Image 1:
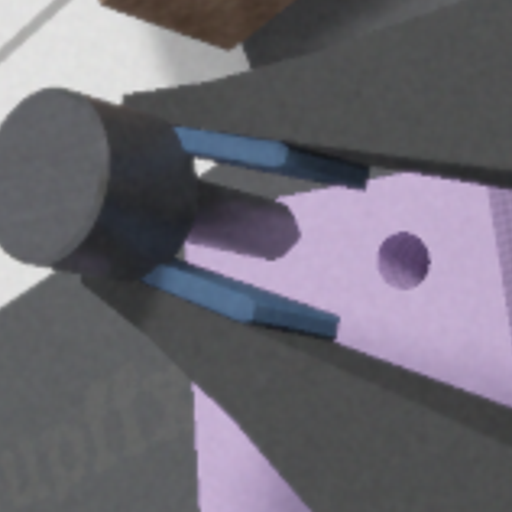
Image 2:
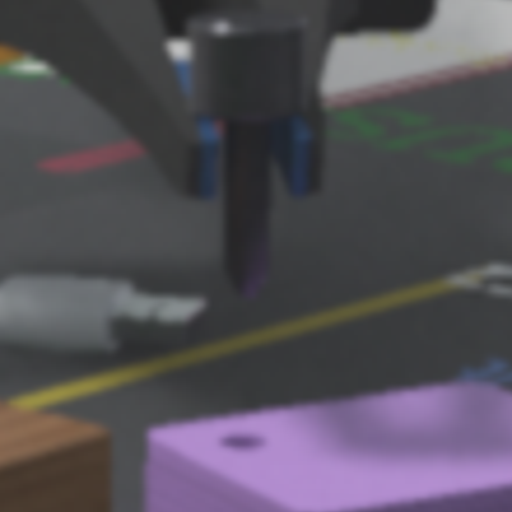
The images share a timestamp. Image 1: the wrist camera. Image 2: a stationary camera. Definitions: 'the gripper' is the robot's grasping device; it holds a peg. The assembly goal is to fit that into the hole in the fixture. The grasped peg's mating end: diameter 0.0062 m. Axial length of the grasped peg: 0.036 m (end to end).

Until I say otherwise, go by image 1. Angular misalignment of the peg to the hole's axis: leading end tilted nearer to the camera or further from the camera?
further
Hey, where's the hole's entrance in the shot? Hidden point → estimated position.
(402, 260)
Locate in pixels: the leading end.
(291, 235)
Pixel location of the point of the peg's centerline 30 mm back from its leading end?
(90, 186)
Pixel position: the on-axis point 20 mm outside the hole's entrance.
(289, 234)
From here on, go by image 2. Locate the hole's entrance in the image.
(243, 441)
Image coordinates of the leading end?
(246, 296)
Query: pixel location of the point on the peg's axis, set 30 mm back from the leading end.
(247, 68)
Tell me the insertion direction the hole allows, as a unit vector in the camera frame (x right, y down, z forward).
[0.02, 0.95, 0.31]
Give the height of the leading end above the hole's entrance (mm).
19.8 mm
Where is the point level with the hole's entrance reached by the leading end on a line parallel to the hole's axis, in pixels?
(243, 441)
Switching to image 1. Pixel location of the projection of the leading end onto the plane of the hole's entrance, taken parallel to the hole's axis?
(403, 261)
